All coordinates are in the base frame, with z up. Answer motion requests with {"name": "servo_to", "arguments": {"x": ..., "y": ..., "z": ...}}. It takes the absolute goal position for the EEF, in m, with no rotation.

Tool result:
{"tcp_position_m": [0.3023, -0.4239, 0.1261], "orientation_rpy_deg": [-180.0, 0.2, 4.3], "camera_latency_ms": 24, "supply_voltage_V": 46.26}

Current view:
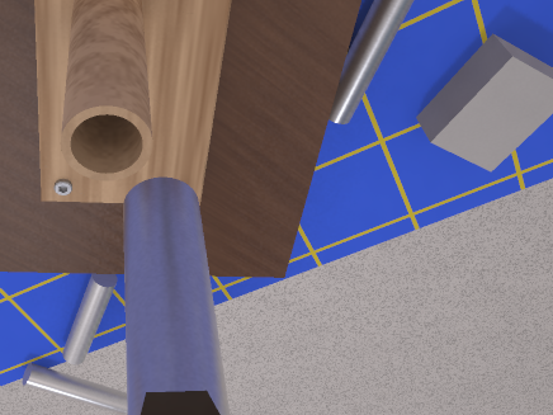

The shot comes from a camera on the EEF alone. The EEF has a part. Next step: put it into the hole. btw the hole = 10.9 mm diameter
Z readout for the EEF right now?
0.1261
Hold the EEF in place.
{"name": "servo_to", "arguments": {"x": 0.3023, "y": -0.4239, "z": 0.1261}}
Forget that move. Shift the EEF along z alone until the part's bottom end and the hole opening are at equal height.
{"name": "servo_to", "arguments": {"x": 0.3023, "y": -0.4239, "z": 0.1083}}
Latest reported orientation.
[-180.0, 0.2, 4.3]
